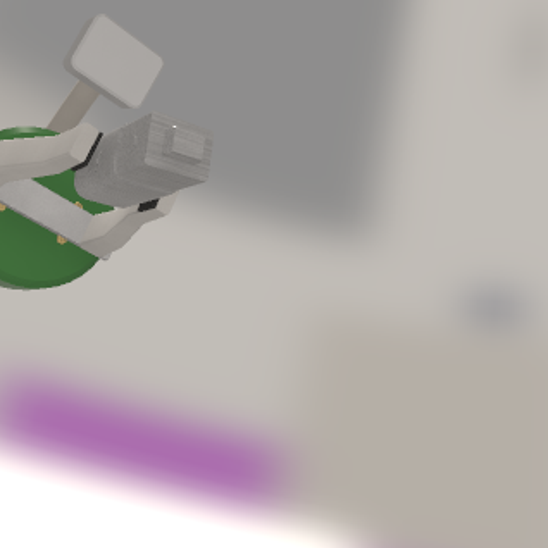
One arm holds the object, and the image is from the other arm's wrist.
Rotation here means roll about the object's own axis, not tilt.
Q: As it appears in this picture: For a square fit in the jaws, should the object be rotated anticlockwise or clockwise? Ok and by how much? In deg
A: 17° clockwise
